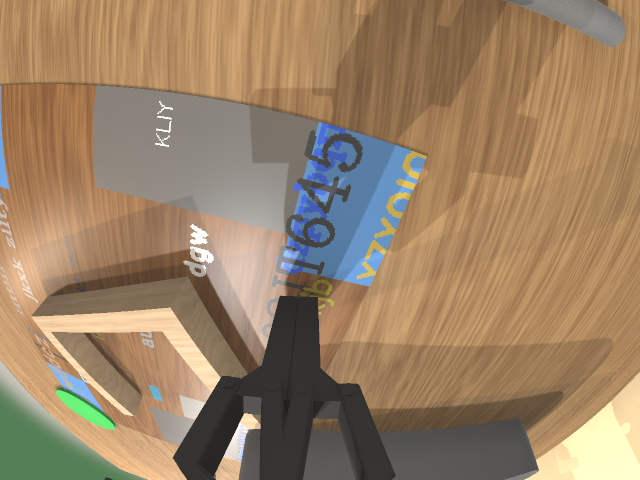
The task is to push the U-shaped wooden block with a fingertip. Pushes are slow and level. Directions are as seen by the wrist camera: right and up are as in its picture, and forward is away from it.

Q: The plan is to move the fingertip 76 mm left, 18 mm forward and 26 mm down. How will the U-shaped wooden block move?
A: It slides along with almost no turn.

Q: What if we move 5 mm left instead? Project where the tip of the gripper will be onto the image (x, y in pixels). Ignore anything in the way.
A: (287, 307)
